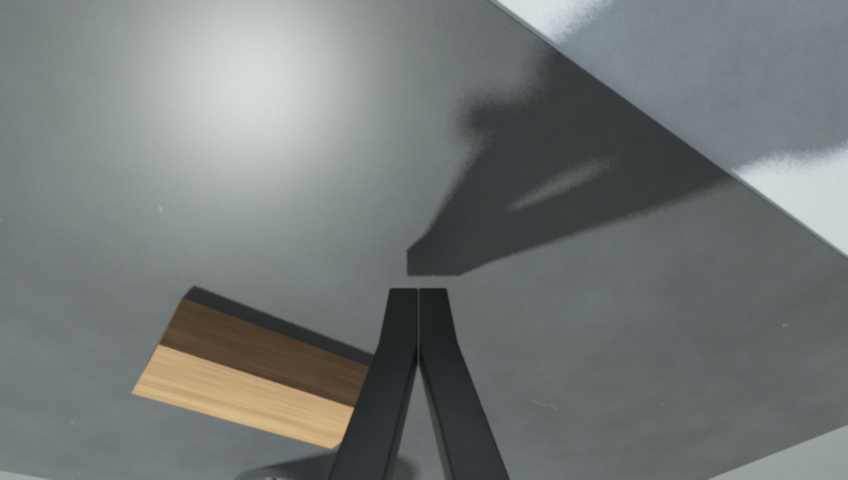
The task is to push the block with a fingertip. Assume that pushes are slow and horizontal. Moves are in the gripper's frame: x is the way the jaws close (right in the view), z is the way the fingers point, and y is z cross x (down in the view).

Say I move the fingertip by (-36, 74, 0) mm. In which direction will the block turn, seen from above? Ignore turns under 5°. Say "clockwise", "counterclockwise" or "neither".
clockwise

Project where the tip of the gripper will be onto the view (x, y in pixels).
(330, 419)

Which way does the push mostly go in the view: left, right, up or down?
down

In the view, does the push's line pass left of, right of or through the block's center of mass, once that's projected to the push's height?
Right of it
